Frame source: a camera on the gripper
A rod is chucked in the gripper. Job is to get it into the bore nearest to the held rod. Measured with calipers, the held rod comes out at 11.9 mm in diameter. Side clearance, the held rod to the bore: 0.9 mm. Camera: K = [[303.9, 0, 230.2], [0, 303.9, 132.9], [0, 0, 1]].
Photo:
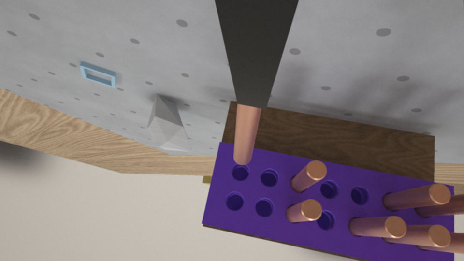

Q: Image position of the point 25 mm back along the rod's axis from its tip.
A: [244, 139]

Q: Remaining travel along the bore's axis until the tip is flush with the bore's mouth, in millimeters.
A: Hard to tell from nearly end-on: probably 35 to 61 mm. A side view would settle it.

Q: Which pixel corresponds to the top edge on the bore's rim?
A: [240, 163]

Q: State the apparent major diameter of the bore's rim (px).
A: 17 px

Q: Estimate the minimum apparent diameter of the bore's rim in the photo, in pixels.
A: 17 px

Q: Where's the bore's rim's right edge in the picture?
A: [249, 171]

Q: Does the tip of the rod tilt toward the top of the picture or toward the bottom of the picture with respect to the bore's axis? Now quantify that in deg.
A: Down, 11.5°

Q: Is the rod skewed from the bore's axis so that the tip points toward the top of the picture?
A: No

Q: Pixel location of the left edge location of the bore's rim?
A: [231, 171]

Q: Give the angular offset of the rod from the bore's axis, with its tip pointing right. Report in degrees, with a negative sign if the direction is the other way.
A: -3.7

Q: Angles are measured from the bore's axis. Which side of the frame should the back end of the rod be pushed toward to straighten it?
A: Left

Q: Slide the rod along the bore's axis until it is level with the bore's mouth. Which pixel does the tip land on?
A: [242, 168]

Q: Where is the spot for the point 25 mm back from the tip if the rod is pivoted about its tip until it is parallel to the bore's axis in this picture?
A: [242, 147]

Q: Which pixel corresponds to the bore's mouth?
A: [240, 171]

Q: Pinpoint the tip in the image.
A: [242, 157]

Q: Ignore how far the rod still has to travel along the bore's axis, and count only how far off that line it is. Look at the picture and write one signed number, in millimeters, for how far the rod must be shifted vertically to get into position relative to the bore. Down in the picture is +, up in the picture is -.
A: +2 mm

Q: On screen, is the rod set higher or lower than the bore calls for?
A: higher

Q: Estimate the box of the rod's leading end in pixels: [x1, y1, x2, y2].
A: [234, 150, 250, 164]

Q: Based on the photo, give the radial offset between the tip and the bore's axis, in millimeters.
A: 3 mm
